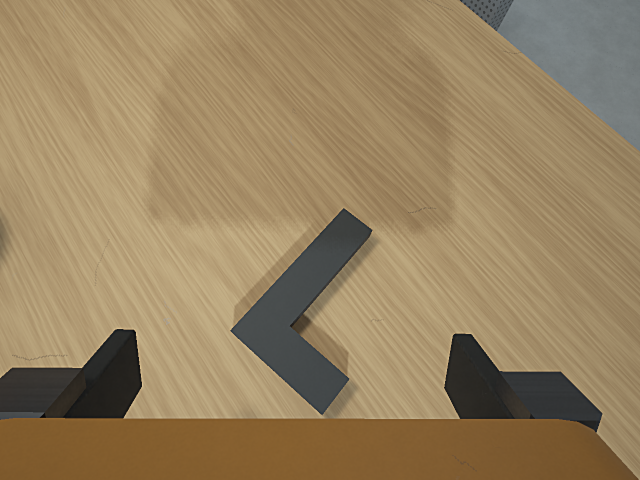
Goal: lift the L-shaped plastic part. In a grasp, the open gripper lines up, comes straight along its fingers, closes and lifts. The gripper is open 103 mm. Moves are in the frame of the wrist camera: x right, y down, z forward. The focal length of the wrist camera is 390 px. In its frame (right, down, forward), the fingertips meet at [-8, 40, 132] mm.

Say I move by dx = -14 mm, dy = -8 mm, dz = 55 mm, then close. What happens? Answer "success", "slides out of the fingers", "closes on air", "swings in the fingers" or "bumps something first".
slides out of the fingers

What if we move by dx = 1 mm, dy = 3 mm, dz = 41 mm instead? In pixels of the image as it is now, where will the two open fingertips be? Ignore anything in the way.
[186, 334] and [418, 337]

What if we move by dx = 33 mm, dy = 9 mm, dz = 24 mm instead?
[253, 361] and [507, 363]

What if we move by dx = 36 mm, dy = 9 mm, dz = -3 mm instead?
[247, 386] and [556, 388]

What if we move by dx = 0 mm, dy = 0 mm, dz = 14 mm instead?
[158, 345] and [434, 348]

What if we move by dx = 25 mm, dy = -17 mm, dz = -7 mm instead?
[212, 307] and [530, 312]

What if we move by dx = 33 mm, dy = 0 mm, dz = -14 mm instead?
[231, 370] and [567, 373]

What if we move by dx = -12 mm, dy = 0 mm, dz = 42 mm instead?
[156, 328] and [388, 331]

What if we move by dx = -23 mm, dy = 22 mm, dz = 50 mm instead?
[141, 370] and [363, 372]
